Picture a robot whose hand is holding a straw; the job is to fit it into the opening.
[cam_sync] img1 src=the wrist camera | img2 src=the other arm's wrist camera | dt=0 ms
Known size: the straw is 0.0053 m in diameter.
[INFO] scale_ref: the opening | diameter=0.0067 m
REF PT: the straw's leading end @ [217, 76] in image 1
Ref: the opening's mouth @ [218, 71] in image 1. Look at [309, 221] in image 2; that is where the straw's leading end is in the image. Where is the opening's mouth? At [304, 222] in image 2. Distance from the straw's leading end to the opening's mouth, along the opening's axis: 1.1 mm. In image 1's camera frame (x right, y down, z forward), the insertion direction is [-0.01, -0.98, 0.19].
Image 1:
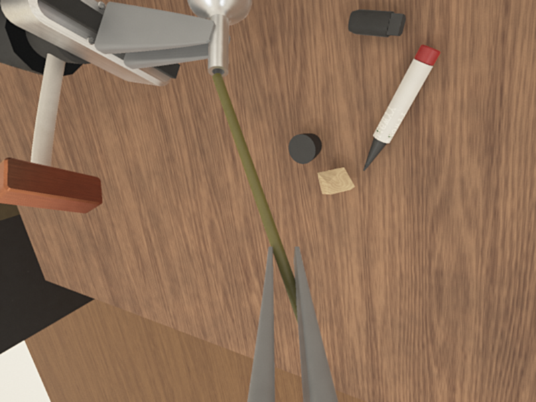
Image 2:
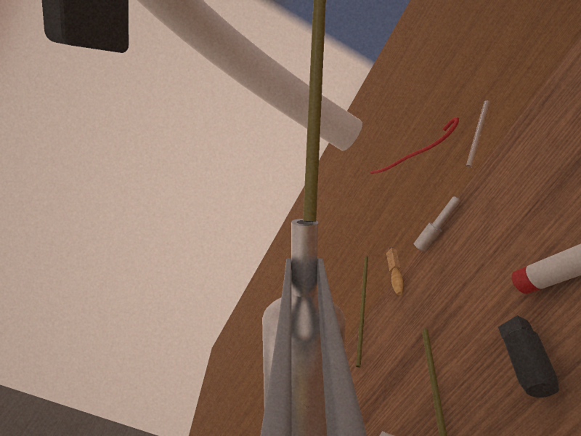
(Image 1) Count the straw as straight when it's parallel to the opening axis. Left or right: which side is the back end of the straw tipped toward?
Right
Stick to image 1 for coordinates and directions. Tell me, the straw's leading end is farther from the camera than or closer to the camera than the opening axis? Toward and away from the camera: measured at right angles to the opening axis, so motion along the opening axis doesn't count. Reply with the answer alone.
farther
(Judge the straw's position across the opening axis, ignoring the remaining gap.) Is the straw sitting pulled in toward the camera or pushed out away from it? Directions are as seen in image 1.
Pushed out away from the camera, 3 mm.
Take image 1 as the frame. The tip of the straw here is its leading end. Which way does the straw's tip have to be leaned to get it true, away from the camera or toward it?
Toward
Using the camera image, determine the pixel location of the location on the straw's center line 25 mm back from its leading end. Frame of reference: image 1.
[230, 113]
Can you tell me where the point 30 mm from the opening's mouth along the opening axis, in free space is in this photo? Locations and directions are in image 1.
[217, 123]
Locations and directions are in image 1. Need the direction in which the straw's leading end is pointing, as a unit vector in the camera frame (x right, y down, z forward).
[-0.32, -0.89, 0.32]
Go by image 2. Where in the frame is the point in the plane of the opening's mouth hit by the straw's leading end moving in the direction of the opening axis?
[309, 223]
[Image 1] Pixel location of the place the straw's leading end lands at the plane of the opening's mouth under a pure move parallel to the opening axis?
[217, 74]
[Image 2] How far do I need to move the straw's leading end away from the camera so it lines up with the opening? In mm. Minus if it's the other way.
+2
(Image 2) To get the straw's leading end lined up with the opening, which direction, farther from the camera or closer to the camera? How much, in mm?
2 mm farther
